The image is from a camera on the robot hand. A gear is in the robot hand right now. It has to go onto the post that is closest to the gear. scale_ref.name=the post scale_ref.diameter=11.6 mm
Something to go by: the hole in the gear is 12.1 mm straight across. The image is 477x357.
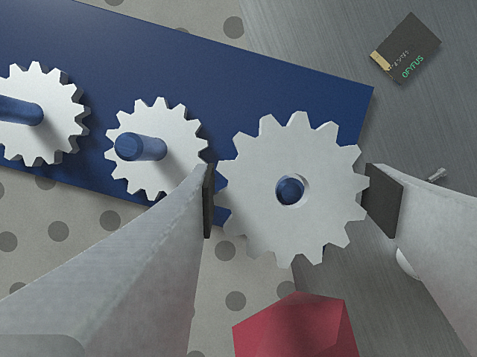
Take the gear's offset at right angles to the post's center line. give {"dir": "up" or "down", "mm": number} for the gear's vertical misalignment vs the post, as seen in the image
{"dir": "up", "mm": 2.4}
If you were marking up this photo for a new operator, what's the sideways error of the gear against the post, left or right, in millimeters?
Left, 2.7 mm
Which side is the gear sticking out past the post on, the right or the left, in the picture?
left
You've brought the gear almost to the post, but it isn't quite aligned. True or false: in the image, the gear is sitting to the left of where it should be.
True
